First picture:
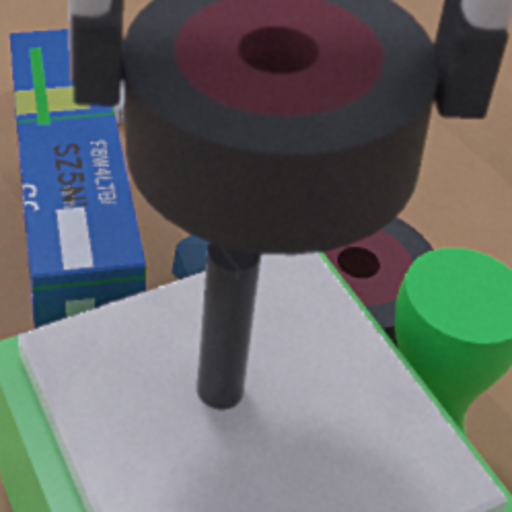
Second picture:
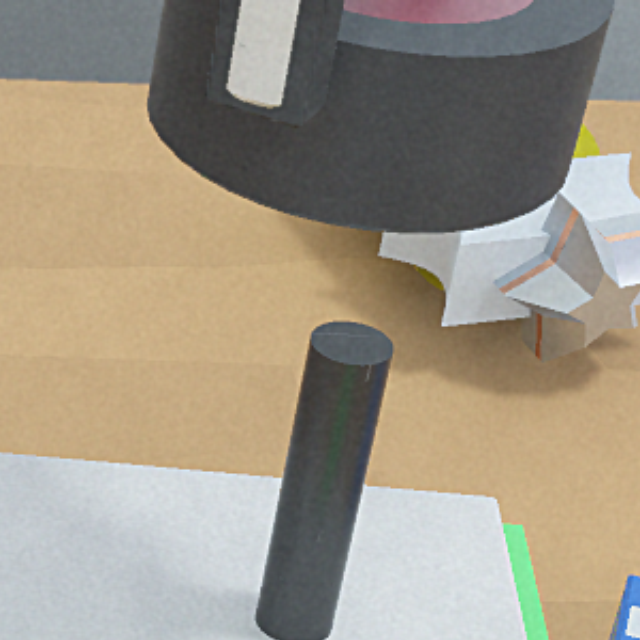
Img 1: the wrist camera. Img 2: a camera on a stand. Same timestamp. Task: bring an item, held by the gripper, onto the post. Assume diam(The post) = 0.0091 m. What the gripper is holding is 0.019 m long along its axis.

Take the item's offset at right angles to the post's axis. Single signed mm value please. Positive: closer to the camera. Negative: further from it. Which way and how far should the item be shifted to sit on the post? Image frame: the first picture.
-2.7

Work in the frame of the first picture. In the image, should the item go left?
Yes

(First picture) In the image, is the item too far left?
No

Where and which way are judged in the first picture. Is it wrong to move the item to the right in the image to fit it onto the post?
Yes

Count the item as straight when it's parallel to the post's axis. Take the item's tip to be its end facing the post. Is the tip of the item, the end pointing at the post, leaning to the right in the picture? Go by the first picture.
Yes

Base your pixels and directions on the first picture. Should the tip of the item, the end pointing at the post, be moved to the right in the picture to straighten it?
No
